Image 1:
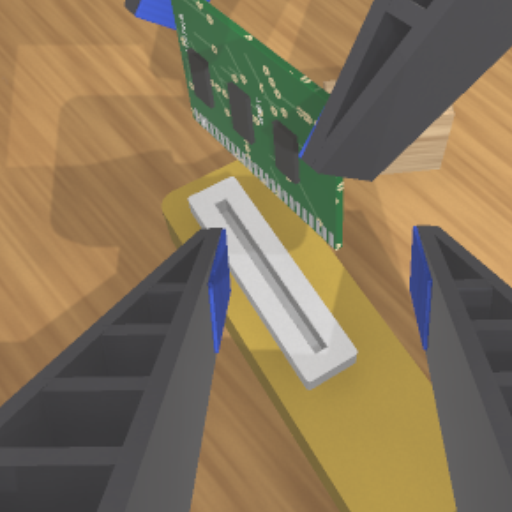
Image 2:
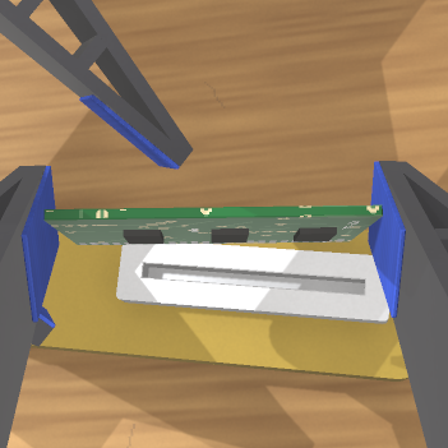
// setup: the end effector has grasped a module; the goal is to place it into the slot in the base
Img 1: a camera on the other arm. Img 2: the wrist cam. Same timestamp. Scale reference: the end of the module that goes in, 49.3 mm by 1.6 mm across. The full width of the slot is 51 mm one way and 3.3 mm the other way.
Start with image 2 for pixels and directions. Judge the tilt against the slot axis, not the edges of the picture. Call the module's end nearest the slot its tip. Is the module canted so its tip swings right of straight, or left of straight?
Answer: Left

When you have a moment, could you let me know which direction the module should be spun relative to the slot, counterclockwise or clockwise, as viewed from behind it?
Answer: Clockwise

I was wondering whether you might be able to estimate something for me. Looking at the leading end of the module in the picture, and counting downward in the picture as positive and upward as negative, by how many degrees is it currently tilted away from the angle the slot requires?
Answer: -4°

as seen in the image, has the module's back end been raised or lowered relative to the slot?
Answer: it's been lowered.

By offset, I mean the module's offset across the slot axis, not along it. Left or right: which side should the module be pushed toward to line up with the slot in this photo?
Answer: right

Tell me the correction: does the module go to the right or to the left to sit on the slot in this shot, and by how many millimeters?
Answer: To the right, 2.0 millimeters

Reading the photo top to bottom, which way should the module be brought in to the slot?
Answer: Toward the bottom
